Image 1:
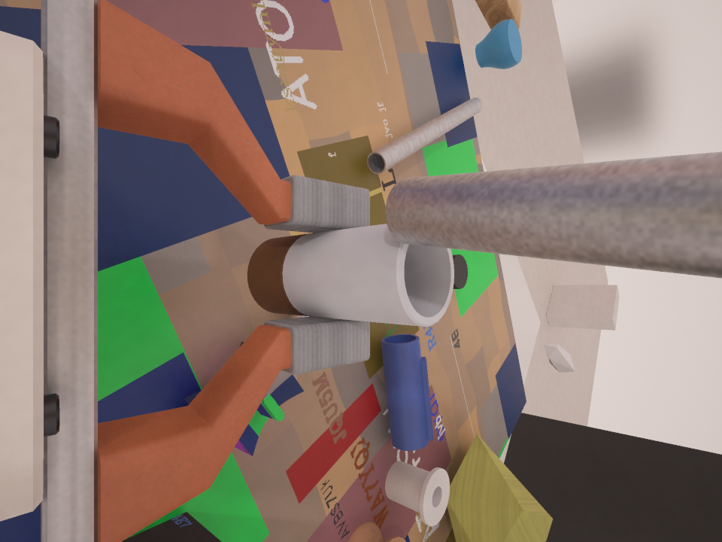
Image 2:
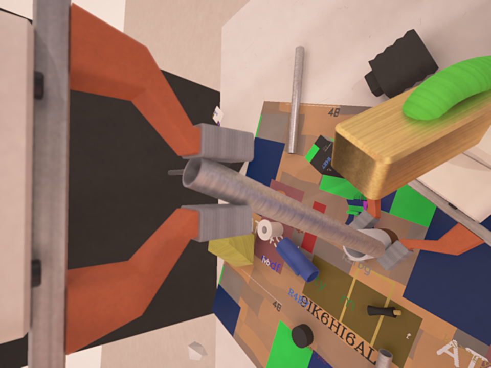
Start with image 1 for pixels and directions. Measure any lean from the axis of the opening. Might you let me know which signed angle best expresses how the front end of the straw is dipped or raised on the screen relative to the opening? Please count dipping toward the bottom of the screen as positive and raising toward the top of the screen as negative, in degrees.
-8°

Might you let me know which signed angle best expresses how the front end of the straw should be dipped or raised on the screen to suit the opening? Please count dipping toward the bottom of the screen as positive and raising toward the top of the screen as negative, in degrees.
+8°

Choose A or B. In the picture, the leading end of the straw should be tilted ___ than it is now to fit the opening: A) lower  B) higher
A

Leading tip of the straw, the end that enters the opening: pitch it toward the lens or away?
Toward the lens

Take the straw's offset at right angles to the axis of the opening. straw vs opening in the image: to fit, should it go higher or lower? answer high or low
low

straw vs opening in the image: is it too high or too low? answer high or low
high

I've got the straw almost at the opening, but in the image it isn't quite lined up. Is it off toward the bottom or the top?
top

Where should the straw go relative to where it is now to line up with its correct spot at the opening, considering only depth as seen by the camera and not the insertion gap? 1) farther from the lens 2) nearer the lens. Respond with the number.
1

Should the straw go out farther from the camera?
Yes

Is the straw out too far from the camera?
No
